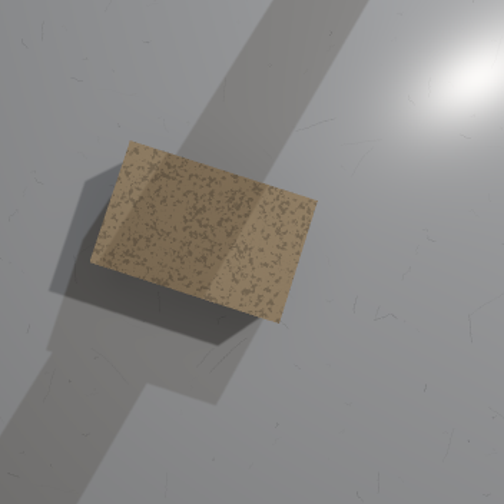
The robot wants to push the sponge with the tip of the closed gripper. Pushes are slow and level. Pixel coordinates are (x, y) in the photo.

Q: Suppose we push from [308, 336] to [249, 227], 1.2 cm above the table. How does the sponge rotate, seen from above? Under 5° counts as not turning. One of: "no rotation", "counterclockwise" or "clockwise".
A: counterclockwise
